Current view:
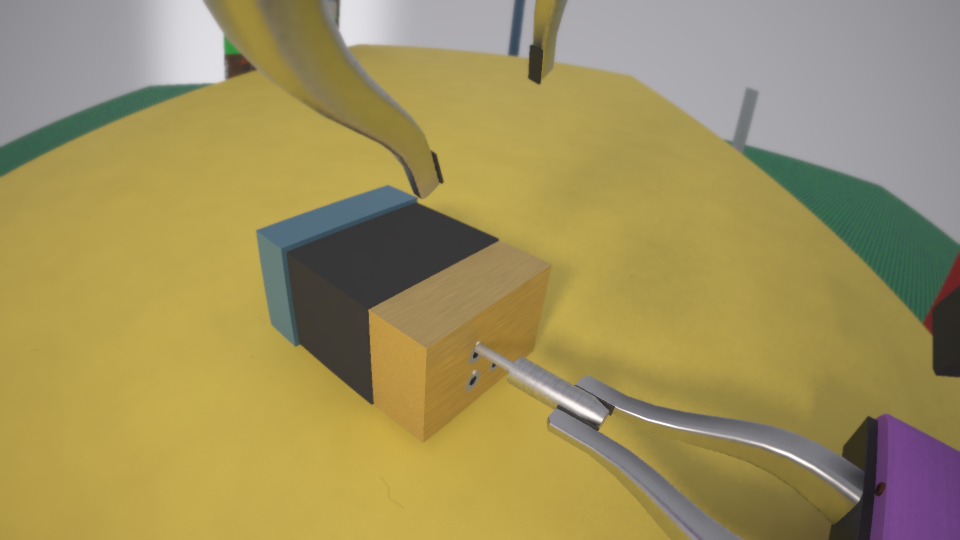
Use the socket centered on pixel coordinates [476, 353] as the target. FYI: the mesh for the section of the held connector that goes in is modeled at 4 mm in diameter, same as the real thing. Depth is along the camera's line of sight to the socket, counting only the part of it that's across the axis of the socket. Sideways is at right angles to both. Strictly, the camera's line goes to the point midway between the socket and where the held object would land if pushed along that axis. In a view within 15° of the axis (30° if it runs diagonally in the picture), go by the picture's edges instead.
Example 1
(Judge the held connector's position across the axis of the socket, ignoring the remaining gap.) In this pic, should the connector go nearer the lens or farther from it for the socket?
Farther
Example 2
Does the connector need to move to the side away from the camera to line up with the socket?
Yes
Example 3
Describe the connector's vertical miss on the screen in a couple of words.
Too far up
